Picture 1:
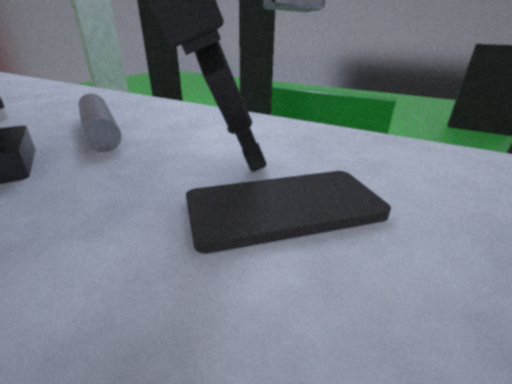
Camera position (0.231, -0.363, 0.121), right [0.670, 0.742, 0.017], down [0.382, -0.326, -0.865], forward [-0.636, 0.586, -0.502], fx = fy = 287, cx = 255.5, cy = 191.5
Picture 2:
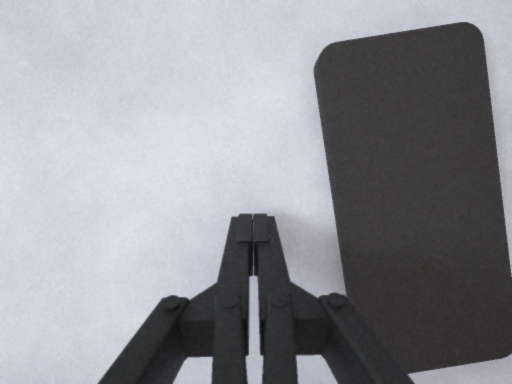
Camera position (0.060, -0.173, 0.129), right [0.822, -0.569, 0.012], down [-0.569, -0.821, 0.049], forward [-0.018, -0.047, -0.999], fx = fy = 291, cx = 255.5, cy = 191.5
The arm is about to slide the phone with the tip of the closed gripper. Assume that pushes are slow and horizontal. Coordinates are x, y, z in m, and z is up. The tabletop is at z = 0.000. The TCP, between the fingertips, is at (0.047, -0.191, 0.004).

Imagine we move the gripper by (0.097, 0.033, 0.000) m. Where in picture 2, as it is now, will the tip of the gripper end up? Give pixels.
(398, 35)

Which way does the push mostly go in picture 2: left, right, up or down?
up

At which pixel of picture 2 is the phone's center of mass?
(415, 204)

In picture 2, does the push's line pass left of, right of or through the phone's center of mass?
Left of it

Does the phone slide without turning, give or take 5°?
No.
